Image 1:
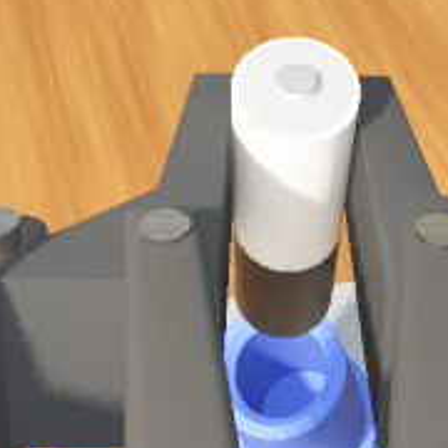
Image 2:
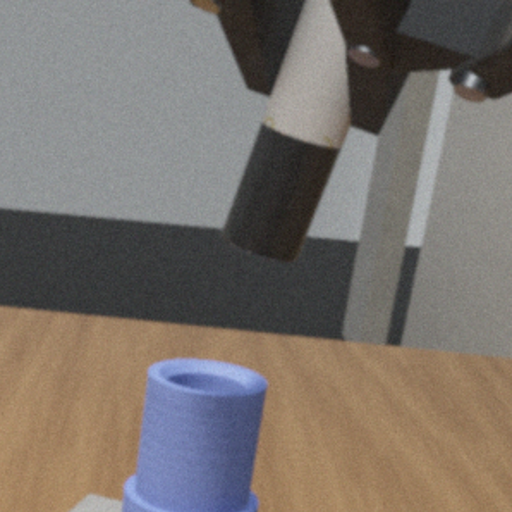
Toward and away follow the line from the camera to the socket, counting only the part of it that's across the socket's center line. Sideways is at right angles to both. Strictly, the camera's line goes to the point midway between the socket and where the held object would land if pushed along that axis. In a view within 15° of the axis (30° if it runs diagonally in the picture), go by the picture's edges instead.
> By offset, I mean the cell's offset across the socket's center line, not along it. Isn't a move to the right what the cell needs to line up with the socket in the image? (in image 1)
No
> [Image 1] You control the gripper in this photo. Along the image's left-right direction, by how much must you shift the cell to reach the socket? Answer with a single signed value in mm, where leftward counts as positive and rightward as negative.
+5.6 mm
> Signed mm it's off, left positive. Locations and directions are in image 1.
-5.6 mm
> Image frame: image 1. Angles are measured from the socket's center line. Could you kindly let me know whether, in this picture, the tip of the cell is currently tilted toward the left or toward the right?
The tip is tilted toward the left.
